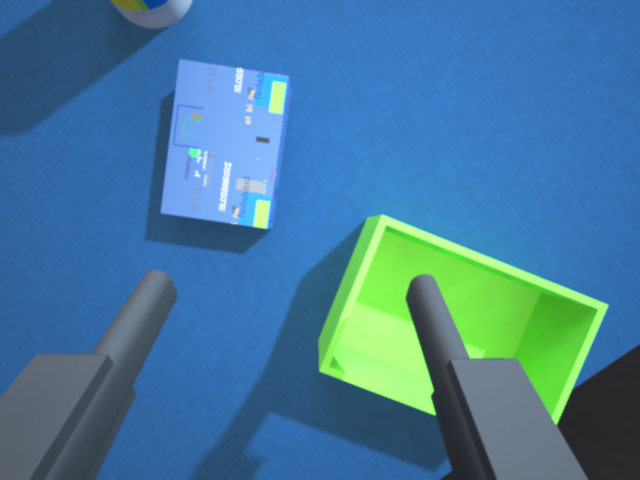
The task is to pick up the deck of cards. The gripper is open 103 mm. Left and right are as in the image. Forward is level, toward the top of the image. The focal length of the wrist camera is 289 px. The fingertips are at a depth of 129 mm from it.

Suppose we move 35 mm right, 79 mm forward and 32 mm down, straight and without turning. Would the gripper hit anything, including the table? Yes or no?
No

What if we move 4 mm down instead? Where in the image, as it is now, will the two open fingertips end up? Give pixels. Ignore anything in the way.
(180, 282) and (403, 285)
